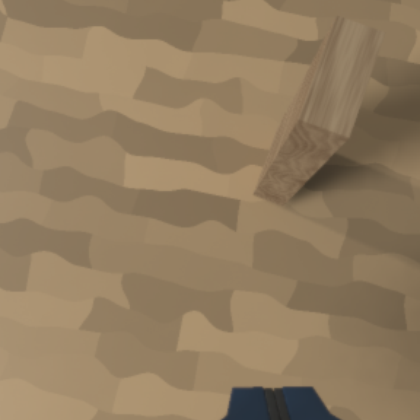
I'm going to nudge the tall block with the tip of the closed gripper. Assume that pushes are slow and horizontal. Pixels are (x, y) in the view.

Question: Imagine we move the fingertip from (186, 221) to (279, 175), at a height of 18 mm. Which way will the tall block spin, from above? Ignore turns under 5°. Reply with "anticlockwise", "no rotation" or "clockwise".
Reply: anticlockwise
